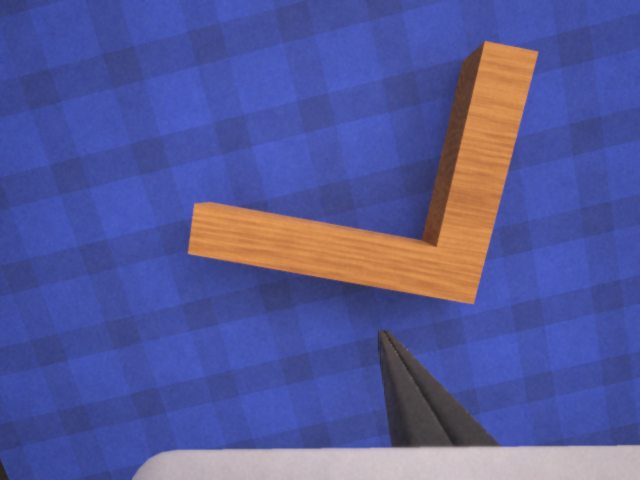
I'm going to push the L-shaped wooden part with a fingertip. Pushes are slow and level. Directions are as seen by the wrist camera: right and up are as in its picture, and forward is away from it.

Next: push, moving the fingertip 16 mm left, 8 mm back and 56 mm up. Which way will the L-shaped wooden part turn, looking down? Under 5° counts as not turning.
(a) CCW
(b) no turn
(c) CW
c

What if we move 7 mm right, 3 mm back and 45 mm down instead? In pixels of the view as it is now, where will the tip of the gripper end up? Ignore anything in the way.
[398, 429]

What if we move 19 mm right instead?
[420, 338]

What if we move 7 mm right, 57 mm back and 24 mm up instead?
[436, 317]

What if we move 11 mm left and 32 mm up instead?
[360, 275]

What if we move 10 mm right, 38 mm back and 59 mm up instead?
[425, 217]
